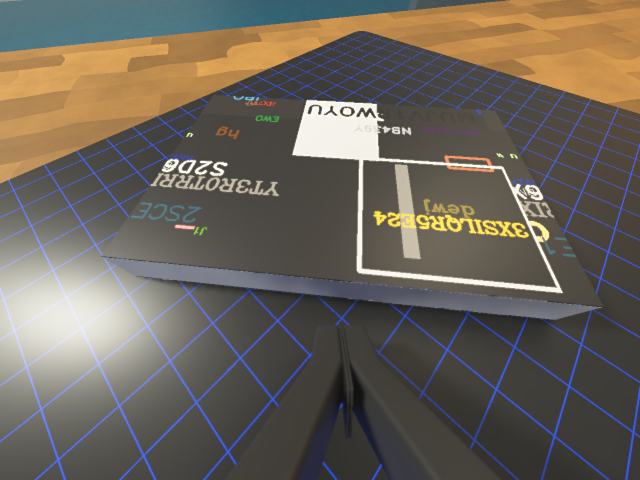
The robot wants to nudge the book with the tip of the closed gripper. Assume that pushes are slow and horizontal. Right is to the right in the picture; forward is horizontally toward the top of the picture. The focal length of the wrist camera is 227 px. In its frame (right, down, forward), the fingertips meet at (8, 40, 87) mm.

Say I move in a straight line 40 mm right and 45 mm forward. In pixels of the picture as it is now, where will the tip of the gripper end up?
(417, 244)

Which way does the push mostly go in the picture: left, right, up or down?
up

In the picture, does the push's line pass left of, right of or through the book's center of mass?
Right of it

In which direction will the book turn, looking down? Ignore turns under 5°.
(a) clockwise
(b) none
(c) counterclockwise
c
